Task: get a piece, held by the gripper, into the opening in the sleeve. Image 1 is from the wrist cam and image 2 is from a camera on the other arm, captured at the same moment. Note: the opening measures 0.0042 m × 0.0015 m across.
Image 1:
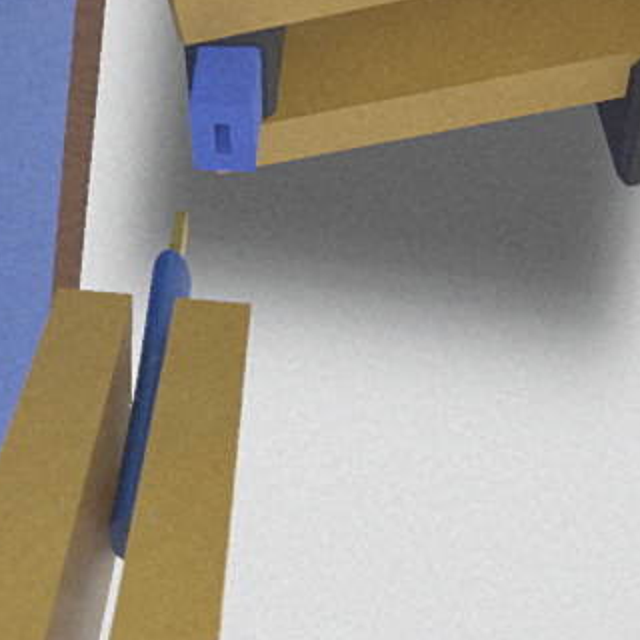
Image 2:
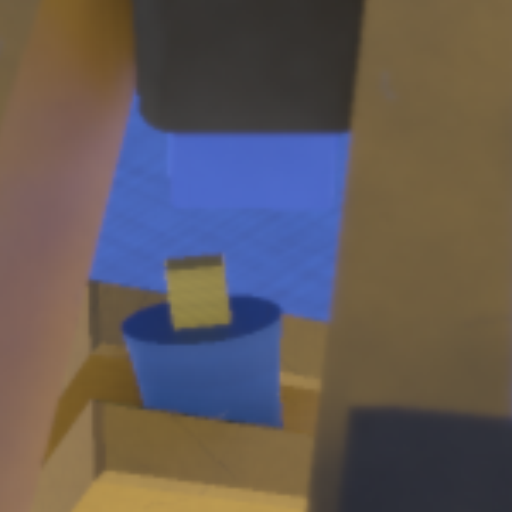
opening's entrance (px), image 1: (222, 139)
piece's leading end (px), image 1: (181, 220)
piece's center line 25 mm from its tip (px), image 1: (142, 466)
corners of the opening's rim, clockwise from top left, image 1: (213, 123), (229, 123), (231, 154), (216, 154)
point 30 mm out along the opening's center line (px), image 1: (187, 396)
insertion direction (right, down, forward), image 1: [0.12, -0.89, 0.44]
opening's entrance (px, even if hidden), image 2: (252, 163)
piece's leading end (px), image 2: (194, 262)
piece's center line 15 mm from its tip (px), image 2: (209, 381)
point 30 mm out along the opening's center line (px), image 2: (247, 426)
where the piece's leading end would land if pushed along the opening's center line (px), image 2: (191, 131)
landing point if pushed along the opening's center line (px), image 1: (198, 113)

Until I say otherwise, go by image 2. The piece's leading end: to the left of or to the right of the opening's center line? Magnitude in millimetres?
left, 3 mm

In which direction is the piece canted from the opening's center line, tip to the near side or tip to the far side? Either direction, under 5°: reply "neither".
neither

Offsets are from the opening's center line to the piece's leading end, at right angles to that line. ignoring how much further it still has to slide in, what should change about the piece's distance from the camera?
make it closer

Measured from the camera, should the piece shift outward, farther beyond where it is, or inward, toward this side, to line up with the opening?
Inward

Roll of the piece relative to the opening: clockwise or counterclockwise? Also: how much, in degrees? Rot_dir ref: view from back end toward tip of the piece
clockwise, 4.8°

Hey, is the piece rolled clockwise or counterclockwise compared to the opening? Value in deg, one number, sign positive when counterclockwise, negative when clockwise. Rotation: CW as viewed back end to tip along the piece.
-4.8
